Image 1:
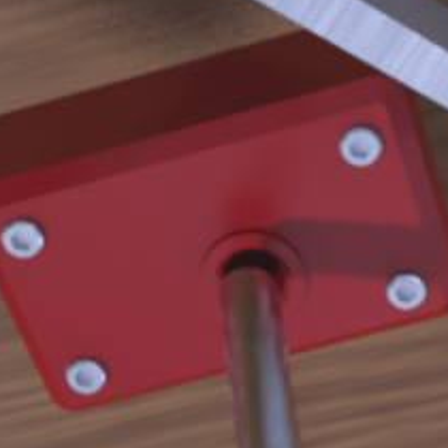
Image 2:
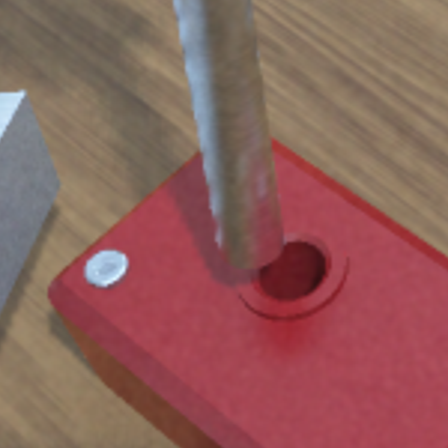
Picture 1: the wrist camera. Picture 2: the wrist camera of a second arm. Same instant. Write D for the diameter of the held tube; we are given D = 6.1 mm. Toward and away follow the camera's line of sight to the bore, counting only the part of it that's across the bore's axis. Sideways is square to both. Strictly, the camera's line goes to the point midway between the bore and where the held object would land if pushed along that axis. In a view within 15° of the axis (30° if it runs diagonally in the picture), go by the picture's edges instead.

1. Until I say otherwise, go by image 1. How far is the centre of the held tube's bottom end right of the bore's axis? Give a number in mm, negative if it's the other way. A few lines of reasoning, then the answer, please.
Tip at [248, 292], bore at [253, 281]
Gap along the axis ≈ 7.2 mm
Pushed straight in, it lands at [249, 257]
Its miss has a component of 5.2 px left
Scale that way ≈ 9.65 px/mm
Offset = 5.2 / 9.65 = 0.5 mm
So: -0.5
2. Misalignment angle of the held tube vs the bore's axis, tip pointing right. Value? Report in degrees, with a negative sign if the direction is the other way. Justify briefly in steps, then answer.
Tip at [248, 292]
10 mm back along its center line: [257, 357]
If it were straight, that would be at [246, 343]
The difference has a component of 10.8 px right
At about 10.31 px/mm, that's 10.8 / 10.31 = 1.0 mm
Its back end leans asin(1.0 / 10) = 6° that way, so its tip points left
So: -6
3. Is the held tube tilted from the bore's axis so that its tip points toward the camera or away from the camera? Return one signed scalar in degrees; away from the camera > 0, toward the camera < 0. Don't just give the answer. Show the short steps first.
Tip at [248, 292]
10 mm back along its center line: [257, 357]
If it were straight, that would be at [246, 343]
The difference has a component of 14.4 px away from the camera
At about 8.98 px/mm, that's 14.4 / 8.98 = 1.6 mm
Its back end leans asin(1.6 / 10) = 9° that way, so its tip points toward the camera
So: -9
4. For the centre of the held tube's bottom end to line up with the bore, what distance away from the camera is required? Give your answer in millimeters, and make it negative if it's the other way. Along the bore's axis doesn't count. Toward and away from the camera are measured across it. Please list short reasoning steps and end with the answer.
Image 1: tip at [248, 292], bore at [253, 281]
Image 2: tip at [252, 244], bore at [290, 266]
Let g be the gap along the axis, d the offset away from image 1's camera, and s the offset to the right in image 1
s ≈ -0.5 mm
In image 1 it looks 1.1 mm out along the axis: 0.48 g + 0.88 d = 1.1
In image 2 it looks -2.6 mm across the axis (right is positive): 0.99 d - 0.12 s = -2.6
Solving: g = 7.2 mm, d = -2.7 mm
So: 2.7
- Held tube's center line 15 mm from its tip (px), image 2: [233, 128]
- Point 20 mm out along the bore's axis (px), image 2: [245, 148]
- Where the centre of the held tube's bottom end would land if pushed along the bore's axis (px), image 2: [268, 283]
